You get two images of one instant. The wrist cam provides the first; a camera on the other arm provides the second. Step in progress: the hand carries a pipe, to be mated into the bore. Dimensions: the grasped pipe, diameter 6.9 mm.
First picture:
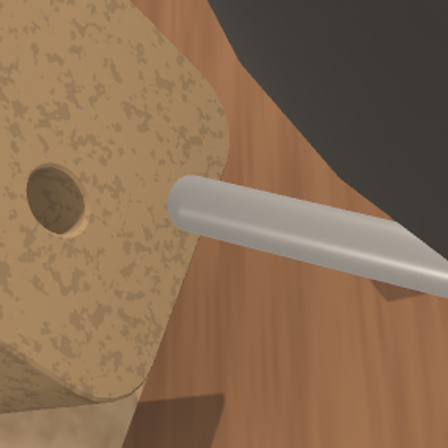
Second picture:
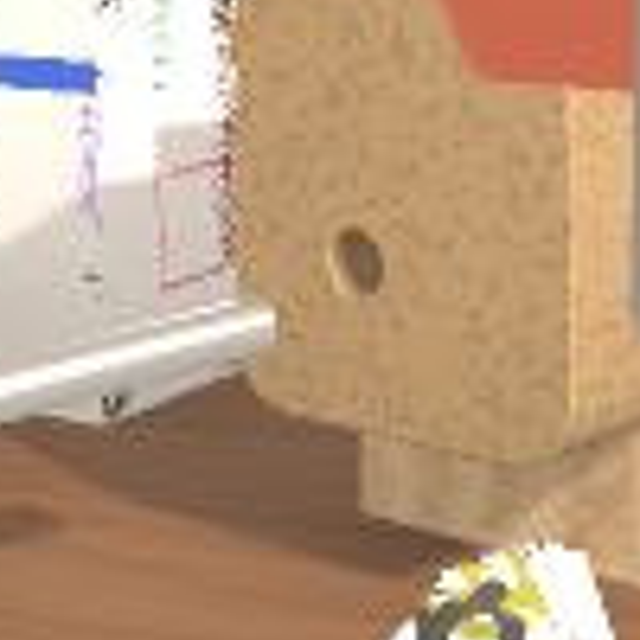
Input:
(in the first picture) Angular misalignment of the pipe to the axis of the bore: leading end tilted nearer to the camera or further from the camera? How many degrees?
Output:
9° further
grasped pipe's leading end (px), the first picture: [190, 203]
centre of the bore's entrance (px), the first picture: [59, 200]
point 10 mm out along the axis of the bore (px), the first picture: [122, 189]
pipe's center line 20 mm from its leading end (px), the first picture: [316, 234]
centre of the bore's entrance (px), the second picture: [354, 263]
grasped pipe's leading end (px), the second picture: [261, 323]
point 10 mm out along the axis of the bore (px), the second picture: [300, 278]
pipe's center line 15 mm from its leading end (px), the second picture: [148, 353]
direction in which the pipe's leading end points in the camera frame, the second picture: [0.87, -0.15, 0.47]
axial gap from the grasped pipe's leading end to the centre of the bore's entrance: 16.8 mm
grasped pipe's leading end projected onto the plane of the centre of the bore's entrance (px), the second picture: [355, 297]
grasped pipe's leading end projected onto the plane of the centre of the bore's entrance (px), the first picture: [85, 221]

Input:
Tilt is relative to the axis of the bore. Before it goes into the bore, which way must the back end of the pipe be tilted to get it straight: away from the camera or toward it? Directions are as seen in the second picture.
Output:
The back end must be tilted 19° toward the camera.

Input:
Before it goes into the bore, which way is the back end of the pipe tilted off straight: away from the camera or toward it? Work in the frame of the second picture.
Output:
The back end is tilted 19° away from the camera.
